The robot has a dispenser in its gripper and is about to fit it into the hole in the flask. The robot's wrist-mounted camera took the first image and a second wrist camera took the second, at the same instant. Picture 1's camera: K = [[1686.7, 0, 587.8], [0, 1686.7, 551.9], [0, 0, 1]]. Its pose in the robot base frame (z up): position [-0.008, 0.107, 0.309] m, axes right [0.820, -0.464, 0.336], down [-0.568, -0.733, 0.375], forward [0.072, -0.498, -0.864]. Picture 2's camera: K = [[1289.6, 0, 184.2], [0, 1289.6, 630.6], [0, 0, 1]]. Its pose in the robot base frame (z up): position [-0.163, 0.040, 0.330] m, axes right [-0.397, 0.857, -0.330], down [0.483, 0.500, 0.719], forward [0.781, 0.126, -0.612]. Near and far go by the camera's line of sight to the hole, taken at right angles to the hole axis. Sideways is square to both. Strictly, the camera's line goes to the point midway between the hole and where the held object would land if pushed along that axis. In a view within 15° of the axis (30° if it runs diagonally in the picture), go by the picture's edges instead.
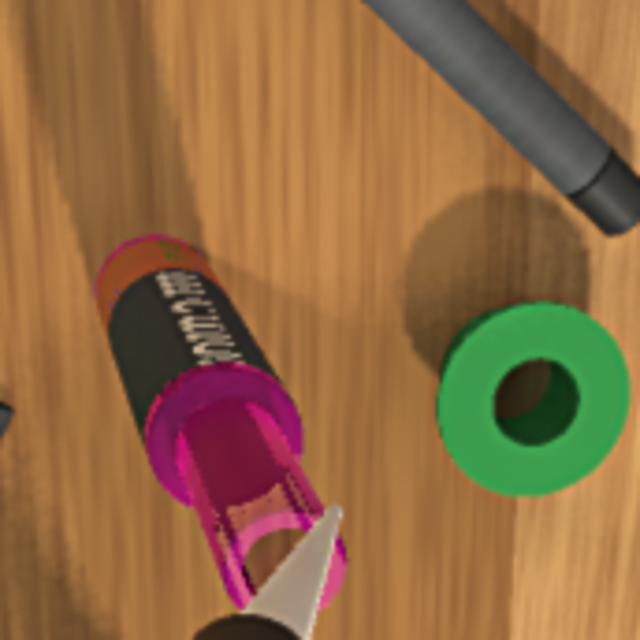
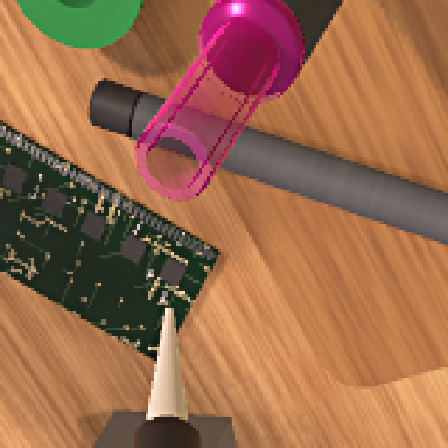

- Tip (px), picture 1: (335,510)
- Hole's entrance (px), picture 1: (285,567)
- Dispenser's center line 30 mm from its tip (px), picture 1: (279,620)
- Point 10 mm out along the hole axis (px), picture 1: (302,602)
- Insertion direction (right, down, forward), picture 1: [-0.34, -0.38, 0.86]
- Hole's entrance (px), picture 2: (172,164)
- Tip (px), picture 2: (169,311)
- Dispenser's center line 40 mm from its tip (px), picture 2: (167,438)
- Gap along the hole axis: 23.3 mm
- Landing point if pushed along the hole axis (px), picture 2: (211,240)
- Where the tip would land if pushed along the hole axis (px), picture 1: (292,437)
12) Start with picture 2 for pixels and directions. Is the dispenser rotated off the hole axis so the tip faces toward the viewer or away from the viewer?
Away
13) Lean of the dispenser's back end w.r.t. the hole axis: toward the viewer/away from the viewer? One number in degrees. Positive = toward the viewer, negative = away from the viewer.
17
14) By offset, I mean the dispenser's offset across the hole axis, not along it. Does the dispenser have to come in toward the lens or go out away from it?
in
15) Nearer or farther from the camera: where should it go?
nearer
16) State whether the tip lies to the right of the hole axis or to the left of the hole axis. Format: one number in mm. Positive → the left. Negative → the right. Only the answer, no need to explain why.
-13.3
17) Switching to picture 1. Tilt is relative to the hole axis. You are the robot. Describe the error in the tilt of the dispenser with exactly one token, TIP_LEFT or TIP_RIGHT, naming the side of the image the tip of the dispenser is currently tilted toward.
TIP_RIGHT
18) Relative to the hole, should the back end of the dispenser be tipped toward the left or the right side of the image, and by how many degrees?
Toward the right side, 17 degrees
